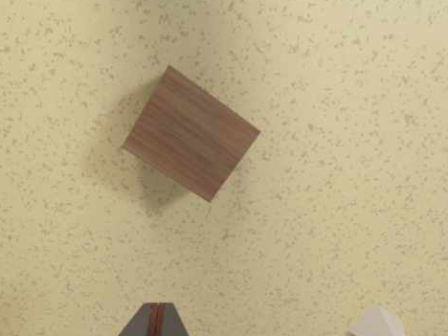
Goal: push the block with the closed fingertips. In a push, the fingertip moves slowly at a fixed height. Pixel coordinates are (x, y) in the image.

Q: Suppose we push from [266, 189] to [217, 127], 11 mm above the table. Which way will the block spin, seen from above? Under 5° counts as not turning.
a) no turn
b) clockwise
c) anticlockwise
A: c

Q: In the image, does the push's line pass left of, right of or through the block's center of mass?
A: Right of it

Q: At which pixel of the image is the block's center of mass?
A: [190, 133]
